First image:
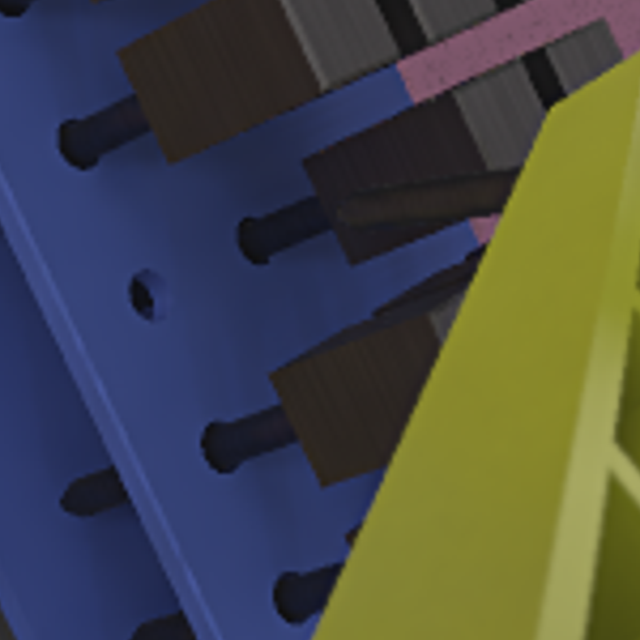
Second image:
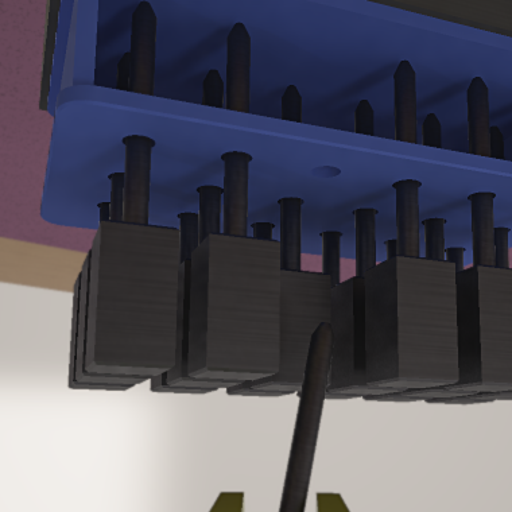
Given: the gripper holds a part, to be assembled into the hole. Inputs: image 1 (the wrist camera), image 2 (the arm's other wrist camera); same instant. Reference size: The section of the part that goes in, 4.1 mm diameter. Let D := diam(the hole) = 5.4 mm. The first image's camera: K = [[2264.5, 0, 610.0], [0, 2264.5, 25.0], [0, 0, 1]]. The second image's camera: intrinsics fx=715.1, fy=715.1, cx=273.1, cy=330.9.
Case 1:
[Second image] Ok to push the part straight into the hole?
Not yet. Tilt the part's back end 10° right and 6° away from the camera, pivoting on its tip. Then push it straight in.
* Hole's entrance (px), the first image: (150, 295)
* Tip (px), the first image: (342, 213)
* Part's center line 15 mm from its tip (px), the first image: (470, 195)
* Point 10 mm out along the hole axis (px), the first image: (218, 266)
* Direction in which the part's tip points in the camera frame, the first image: [-0.81, 0.15, 0.56]
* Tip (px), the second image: (325, 323)
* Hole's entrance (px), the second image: (325, 171)
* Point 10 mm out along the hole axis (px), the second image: (325, 226)
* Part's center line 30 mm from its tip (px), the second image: (293, 501)
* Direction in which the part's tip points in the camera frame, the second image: [0.19, -0.95, 0.26]
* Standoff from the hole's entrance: 27.2 mm
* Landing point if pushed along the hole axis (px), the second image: (325, 171)
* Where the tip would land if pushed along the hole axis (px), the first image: (150, 295)

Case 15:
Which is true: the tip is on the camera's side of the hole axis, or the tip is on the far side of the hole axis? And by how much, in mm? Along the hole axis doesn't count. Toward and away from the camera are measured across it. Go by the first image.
0.0 mm
